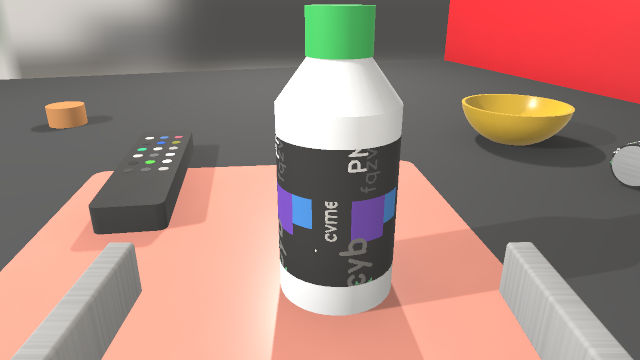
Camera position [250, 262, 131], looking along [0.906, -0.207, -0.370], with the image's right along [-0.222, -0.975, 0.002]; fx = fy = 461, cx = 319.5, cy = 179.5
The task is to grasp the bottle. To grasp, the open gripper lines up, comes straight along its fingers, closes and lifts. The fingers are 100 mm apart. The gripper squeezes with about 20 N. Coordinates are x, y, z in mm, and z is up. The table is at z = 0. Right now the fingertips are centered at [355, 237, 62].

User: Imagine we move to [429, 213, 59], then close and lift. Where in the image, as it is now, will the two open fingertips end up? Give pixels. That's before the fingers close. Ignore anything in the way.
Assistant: [223, 174] and [454, 174]

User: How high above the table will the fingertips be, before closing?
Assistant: 59 mm

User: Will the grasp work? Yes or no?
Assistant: Yes

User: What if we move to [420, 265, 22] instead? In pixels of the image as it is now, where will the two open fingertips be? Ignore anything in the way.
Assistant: [105, 274] and [342, 274]

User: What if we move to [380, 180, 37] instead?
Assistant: [322, 271] and [593, 270]

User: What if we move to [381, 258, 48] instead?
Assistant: [89, 267] and [394, 267]
